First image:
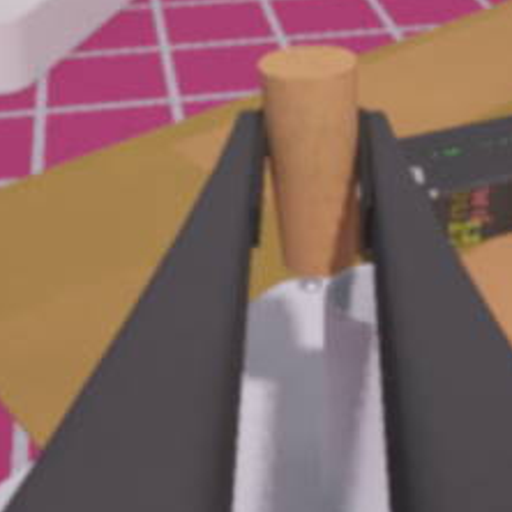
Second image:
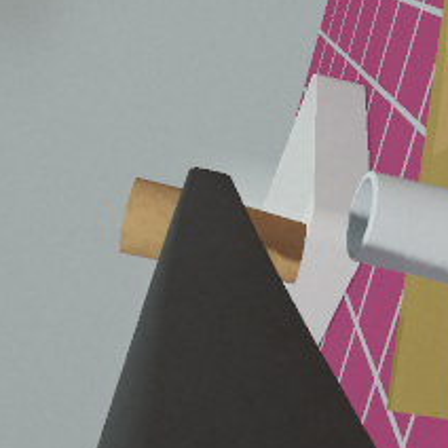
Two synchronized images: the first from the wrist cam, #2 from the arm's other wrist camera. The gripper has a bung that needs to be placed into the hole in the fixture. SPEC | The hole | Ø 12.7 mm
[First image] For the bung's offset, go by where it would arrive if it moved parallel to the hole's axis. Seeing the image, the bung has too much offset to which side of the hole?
The left
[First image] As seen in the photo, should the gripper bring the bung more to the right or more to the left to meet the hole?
It should bring it more to the right.
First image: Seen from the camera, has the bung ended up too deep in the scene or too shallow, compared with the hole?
Too shallow
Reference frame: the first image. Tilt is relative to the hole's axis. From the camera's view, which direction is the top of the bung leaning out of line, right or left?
Left
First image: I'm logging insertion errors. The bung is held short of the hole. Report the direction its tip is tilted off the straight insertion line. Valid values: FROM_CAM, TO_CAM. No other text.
TO_CAM
